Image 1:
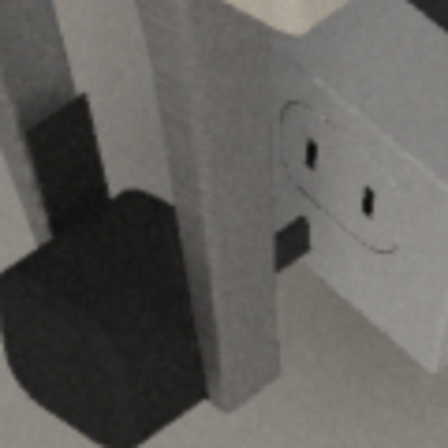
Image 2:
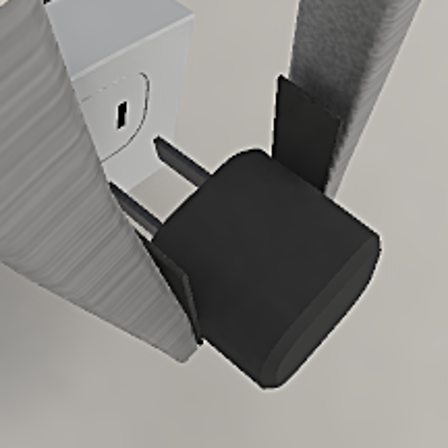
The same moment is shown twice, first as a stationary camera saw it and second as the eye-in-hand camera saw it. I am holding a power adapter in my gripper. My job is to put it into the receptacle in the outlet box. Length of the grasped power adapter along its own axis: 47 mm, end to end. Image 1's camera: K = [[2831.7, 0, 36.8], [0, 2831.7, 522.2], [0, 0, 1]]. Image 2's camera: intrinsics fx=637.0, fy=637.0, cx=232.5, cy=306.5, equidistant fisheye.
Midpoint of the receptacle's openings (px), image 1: (339, 178)
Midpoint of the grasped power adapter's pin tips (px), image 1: (279, 215)
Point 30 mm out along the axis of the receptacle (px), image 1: (201, 282)
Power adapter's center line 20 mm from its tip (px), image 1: (186, 279)
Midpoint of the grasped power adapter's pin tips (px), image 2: (134, 168)
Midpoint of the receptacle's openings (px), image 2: (98, 130)
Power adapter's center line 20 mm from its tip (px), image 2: (211, 228)
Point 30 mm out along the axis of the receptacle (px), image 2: (207, 221)
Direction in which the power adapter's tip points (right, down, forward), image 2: [-0.74, -0.61, 0.27]
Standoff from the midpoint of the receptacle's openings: 0.0119 m
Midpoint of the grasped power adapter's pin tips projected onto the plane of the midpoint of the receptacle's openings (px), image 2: (93, 134)
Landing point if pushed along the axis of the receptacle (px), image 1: (333, 174)

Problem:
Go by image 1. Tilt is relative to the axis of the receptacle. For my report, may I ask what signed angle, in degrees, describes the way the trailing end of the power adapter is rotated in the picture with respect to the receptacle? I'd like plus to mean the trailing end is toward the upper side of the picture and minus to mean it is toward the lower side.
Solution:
+2°

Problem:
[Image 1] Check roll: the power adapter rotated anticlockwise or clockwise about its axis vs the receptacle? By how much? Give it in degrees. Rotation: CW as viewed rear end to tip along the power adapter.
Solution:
16° anticlockwise

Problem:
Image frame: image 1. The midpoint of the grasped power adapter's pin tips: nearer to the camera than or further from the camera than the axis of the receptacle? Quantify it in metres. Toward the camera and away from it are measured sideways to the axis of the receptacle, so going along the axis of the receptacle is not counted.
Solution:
0.0008 m further

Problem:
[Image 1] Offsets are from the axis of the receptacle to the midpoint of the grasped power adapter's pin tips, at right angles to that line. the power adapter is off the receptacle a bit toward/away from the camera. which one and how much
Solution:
away, 0.8 mm

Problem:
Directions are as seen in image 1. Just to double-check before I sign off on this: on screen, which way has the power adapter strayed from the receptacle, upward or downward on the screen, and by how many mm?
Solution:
Upward, 1.0 mm

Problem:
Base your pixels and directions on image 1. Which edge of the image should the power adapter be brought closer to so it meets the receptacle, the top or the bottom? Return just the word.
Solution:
bottom

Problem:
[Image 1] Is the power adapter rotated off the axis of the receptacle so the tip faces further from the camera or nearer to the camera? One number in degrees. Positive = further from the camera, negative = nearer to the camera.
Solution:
+4

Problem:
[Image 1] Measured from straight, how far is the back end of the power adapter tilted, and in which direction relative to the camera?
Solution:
4°, toward the camera

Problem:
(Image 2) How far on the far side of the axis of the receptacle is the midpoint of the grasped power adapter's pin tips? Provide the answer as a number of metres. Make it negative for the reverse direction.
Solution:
-0.0005
